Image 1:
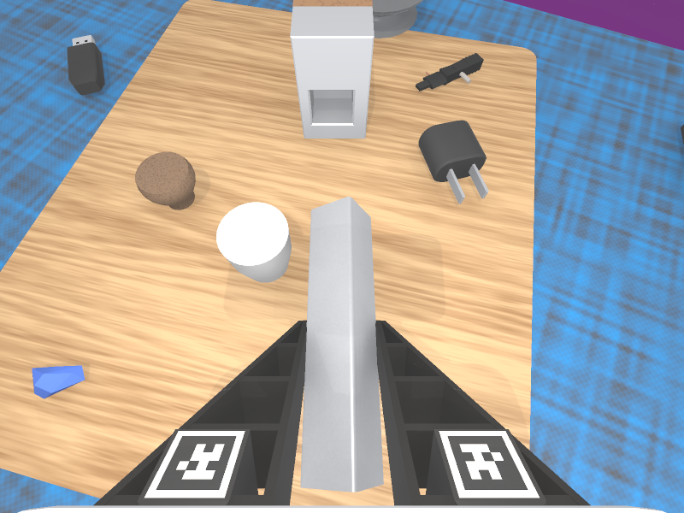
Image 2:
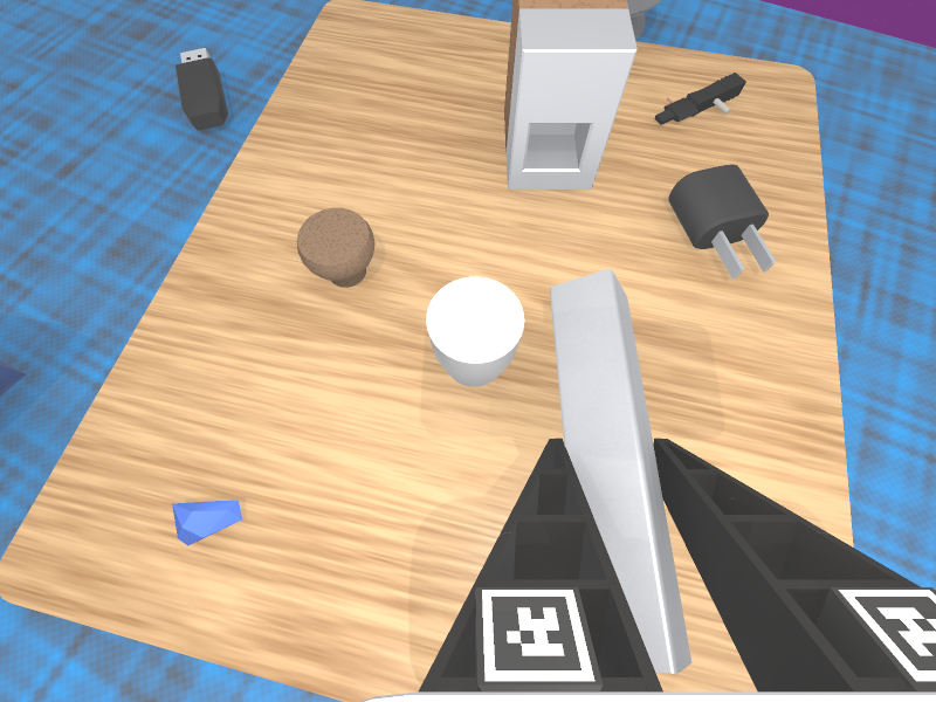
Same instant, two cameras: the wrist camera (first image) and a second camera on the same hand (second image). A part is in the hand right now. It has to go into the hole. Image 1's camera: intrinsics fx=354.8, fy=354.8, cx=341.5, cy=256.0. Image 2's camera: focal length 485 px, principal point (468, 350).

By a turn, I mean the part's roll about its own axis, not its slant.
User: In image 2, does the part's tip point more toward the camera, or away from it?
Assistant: away
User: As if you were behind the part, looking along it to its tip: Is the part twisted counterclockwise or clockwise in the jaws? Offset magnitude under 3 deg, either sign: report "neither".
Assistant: counterclockwise
